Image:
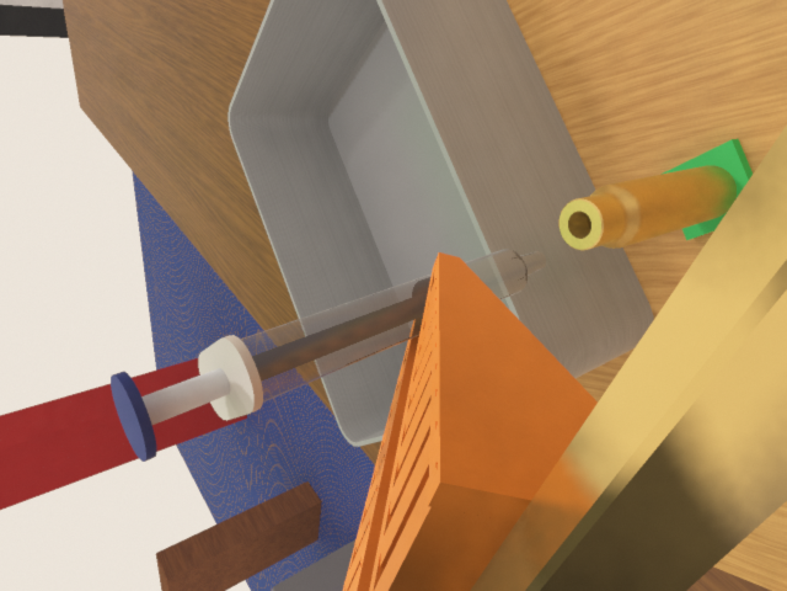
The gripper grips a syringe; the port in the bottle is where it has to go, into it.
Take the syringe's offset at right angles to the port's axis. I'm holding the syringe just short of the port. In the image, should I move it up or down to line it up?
up
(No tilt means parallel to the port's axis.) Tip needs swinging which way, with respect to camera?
Toward the camera.
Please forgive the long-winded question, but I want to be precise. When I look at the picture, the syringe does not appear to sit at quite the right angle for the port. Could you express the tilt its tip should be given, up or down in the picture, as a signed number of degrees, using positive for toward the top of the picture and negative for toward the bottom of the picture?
-3°
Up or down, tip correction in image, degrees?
Down 3°
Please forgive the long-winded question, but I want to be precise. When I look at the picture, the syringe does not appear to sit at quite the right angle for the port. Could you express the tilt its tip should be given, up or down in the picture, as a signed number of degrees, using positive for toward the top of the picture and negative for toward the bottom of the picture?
-3°
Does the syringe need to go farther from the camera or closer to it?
Farther from the camera, by 0.7 mm.
